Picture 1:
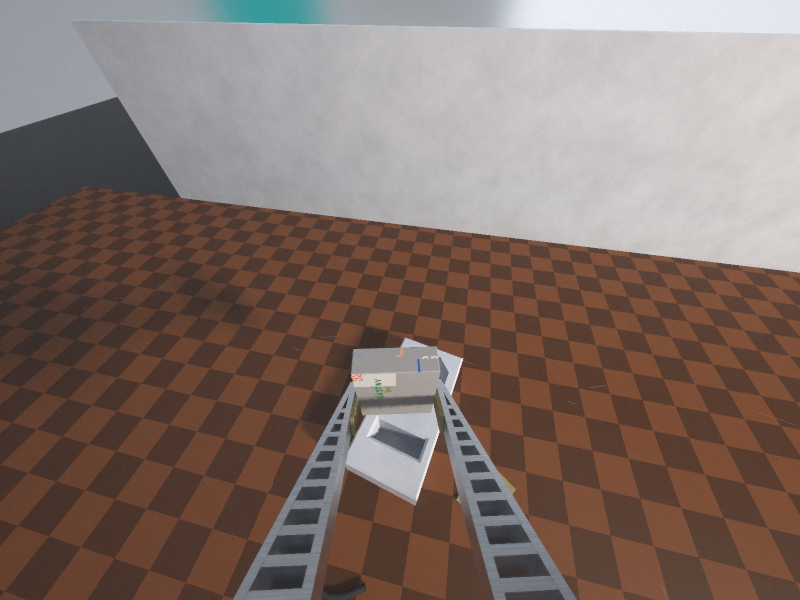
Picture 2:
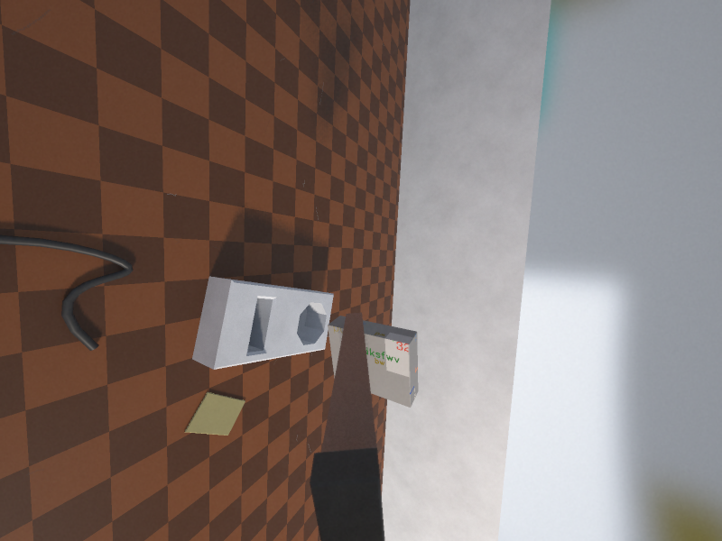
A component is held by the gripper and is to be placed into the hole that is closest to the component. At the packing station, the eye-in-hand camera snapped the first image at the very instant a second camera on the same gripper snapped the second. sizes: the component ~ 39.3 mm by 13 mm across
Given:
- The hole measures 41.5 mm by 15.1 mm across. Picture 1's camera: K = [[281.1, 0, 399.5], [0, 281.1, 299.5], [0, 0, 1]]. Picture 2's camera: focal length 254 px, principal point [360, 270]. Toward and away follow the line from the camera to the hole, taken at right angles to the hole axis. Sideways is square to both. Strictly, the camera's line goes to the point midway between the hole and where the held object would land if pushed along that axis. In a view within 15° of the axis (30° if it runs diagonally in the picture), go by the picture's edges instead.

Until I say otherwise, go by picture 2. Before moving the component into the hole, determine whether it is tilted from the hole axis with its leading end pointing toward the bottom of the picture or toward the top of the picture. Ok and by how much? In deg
0°
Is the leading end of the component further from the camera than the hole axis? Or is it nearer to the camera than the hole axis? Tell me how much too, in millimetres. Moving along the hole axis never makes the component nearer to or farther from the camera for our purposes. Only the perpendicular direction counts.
1 mm nearer
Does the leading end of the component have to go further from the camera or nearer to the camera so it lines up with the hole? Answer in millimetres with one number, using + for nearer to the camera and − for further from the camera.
-1
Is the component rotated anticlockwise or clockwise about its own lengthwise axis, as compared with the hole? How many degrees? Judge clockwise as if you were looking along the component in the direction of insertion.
26° anticlockwise
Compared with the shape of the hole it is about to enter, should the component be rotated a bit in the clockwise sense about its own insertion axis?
Yes
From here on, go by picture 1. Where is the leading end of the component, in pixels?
[396, 403]
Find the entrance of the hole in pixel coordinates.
[397, 437]
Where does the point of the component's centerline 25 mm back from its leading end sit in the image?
[396, 384]
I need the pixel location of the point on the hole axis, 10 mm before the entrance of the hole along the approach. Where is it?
[397, 433]
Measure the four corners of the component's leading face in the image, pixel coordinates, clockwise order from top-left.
[363, 393], [428, 391], [431, 413], [362, 415]
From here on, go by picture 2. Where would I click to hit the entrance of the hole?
[262, 325]
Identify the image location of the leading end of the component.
[337, 347]
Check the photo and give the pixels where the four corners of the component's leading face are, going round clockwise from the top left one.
[327, 324], [339, 315], [345, 367], [334, 379]
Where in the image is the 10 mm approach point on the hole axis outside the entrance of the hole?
[271, 327]
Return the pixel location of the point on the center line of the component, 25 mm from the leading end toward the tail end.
[371, 357]
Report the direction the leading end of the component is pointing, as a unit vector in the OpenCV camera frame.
[-0.86, -0.08, 0.50]
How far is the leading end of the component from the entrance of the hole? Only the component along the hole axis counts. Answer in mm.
73 mm
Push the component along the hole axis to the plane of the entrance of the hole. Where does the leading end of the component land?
[261, 325]
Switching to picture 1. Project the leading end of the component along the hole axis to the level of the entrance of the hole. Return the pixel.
[397, 439]
